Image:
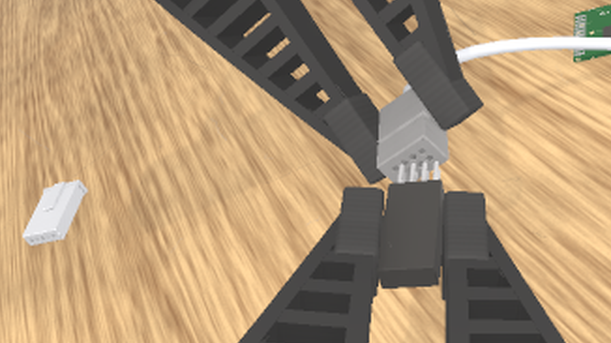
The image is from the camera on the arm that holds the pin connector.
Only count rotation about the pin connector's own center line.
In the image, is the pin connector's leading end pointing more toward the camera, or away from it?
Away

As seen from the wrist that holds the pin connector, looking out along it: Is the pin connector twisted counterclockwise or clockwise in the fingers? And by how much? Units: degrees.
Counterclockwise, 13°

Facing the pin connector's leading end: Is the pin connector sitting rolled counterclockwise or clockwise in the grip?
Clockwise

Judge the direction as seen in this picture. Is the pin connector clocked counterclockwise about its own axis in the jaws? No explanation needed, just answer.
Yes

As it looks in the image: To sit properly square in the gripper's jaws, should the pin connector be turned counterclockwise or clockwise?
Clockwise
